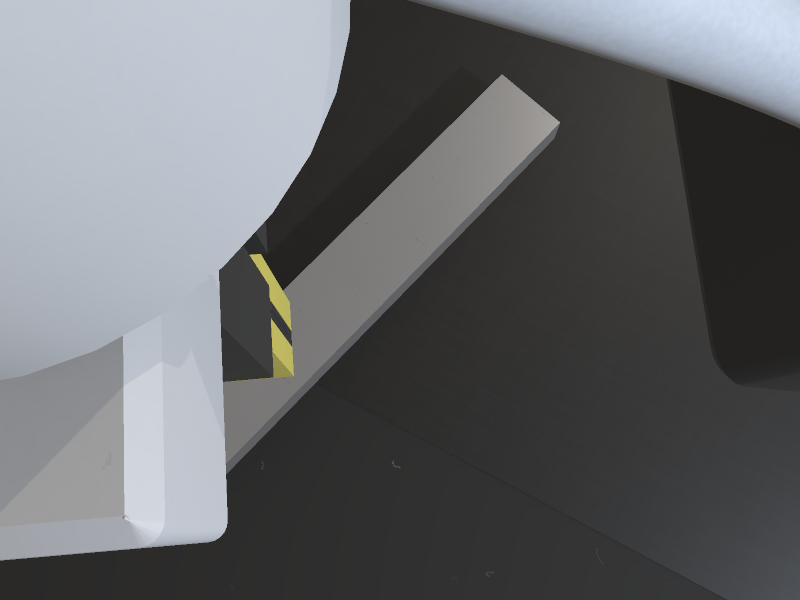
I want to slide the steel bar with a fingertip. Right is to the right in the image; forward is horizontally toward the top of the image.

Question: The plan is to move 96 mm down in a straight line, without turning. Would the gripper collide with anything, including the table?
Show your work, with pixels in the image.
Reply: Path of the gripper's tip: (261, 341) to (304, 395)
Height above the table: 133 mm to 37 mm
Nothing is in the way.
Answer: No
